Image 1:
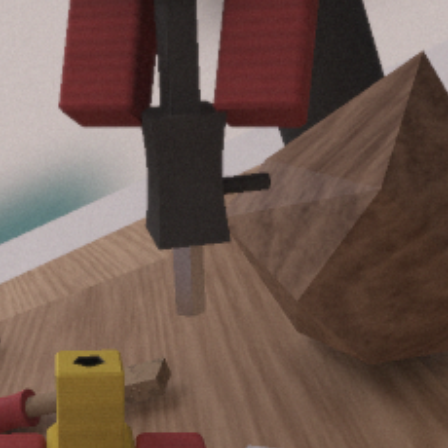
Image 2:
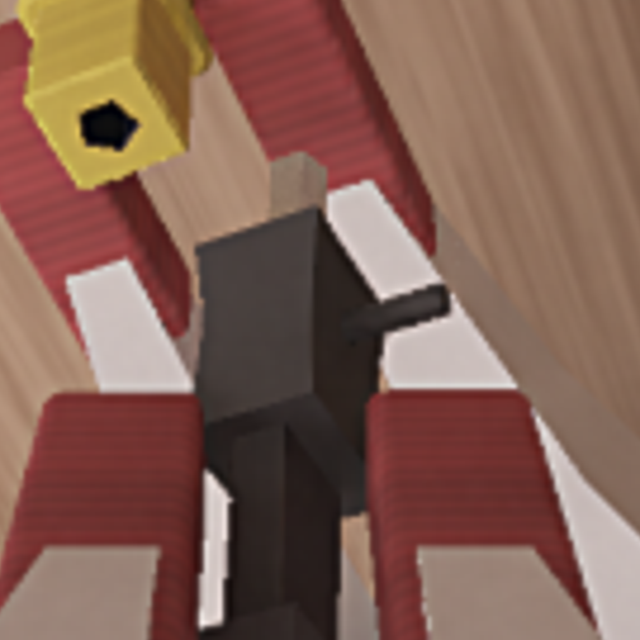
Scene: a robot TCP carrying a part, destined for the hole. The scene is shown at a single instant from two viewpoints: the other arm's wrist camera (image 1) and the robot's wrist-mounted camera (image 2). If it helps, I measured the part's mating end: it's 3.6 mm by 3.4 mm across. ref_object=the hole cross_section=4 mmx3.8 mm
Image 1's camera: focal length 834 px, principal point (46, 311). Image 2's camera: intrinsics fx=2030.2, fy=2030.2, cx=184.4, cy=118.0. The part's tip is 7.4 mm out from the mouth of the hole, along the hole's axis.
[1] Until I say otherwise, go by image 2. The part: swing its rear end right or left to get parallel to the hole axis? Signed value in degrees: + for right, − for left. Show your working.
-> Tip at (297, 170)
30 mm back along its center line: (284, 558)
If it were straight, that would be at (310, 524)
The difference has a component of 23.2 px left
At about 19.27 px/mm, that's 23.2 / 19.27 = 1.2 mm
Its rear end leans asin(1.2 / 30) = 2° that way, so its tip points right
Final answer: 2
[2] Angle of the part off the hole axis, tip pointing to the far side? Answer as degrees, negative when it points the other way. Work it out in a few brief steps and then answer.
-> Tip at (297, 170)
30 mm back along its center line: (284, 558)
If it were straight, that would be at (310, 524)
The difference has a component of 37.2 px to the far side
At about 13.3 px/mm, that's 37.2 / 13.3 = 2.8 mm
Its rear end leans asin(2.8 / 30) = 5° that way, so its tip points to the near side
Final answer: -5
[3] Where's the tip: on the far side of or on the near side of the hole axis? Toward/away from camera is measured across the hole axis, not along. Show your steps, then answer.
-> Image 2: tip at (297, 170), hole at (107, 126)
Image 1: tip at (190, 311), hole at (89, 361)
Let g be the gap along the axis, d the offset away from image 2's camera, and s the offset to the right in image 2
s ≈ 12.5 mm
In image 2 it looks 1.7 mm out along the axis: 0.59 g + 0.8 d - 0.06 s = 1.7
In image 1 it looks 5.8 mm out along the axis: 0.94 g - 0.32 d - 0.15 s = 5.8
Solving: g = 7.4 mm, d = -2.4 mm
Final answer: near side
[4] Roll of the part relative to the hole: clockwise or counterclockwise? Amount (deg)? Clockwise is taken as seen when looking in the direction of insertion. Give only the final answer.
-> counterclockwise, 3 degrees
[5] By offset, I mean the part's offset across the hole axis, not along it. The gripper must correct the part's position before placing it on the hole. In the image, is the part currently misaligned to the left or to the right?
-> To the right
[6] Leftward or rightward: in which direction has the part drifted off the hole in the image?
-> Rightward
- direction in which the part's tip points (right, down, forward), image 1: [0.11, 0.93, 0.36]
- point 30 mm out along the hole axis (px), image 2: (78, 446)
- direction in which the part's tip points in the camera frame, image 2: [0.07, -0.66, 0.75]
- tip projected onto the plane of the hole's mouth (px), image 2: (295, 103)
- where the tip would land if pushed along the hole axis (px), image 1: (188, 368)
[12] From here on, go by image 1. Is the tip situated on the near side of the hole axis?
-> yes
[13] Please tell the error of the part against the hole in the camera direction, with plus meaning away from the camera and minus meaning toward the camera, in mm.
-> -2.3 mm
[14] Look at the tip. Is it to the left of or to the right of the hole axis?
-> right
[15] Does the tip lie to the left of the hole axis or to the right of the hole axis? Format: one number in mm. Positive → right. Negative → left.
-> 12.5
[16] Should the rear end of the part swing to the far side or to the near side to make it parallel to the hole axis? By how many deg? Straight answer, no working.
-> far side, 4 degrees
